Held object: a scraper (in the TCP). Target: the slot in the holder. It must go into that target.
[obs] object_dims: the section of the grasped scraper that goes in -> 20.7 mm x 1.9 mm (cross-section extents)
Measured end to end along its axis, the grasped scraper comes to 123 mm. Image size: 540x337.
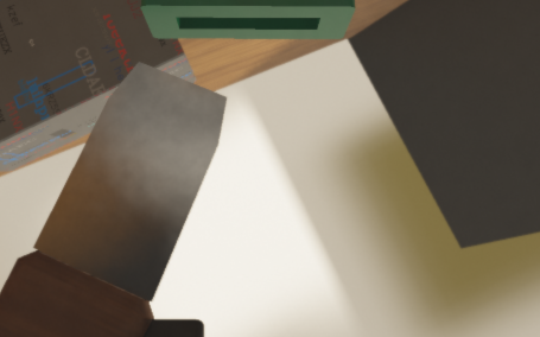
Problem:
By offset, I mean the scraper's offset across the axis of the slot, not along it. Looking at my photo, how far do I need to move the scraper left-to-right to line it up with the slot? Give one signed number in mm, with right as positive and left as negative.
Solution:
+11.2 mm
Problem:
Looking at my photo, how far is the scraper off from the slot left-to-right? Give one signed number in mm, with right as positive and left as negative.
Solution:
-11.2 mm
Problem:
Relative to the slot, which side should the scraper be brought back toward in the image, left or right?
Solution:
Right
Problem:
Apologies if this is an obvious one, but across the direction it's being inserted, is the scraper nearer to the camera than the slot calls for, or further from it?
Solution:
further
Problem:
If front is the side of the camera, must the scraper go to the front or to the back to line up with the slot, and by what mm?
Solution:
To the front, 6.2 mm.
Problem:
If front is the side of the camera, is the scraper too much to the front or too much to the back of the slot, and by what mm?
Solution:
Too much to the back, 6.2 mm.
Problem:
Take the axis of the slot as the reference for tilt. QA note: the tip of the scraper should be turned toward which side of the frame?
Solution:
Left
